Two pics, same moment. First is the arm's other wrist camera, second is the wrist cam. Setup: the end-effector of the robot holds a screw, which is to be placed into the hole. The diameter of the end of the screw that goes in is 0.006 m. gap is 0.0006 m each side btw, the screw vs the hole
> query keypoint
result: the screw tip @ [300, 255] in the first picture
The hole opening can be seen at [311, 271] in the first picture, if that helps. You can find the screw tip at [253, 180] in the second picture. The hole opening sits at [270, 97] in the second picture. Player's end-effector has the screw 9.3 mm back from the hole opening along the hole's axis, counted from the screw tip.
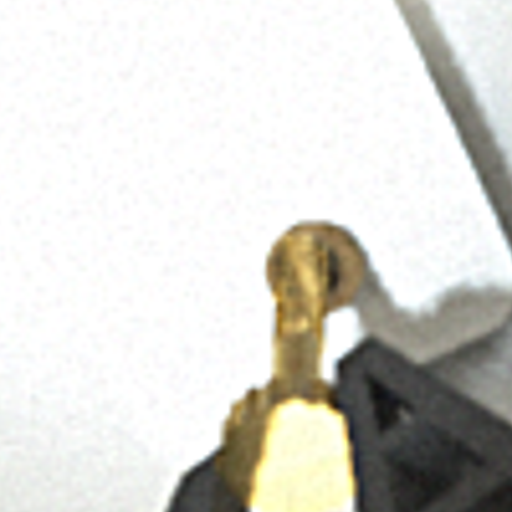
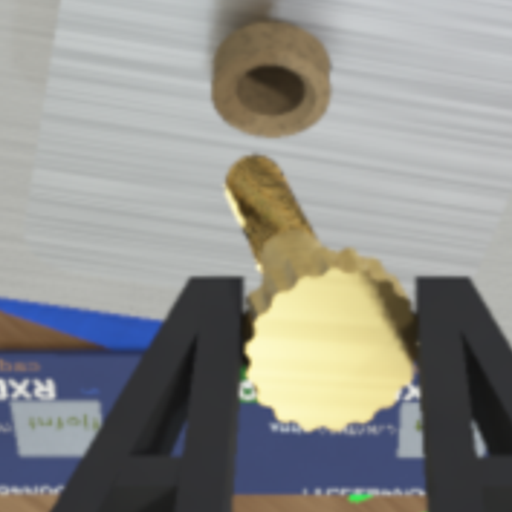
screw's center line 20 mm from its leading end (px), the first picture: [297, 360]
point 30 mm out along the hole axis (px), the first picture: [287, 310]
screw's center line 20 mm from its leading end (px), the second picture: [294, 266]
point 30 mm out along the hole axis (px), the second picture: [262, 326]
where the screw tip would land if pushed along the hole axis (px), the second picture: [256, 116]
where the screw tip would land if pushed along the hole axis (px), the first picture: [307, 245]
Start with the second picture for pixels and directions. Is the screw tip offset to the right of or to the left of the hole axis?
left
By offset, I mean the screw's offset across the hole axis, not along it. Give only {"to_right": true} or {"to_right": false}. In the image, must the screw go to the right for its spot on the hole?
{"to_right": true}
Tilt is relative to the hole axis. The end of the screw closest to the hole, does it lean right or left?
It leans left.
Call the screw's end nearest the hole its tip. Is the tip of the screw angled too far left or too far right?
Too far left
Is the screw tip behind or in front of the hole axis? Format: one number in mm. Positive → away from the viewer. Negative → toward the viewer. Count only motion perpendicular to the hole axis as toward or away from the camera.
+2.8
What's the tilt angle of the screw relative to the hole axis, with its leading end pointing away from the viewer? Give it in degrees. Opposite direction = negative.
+23
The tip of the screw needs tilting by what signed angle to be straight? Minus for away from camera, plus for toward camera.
+23°
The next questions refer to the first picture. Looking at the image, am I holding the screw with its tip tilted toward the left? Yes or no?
Yes
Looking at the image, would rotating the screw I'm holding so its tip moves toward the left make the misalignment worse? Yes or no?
Yes
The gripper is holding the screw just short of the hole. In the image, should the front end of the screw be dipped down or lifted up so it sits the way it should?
down
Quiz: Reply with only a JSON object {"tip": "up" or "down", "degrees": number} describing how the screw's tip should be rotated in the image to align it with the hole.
{"tip": "down", "degrees": 26}
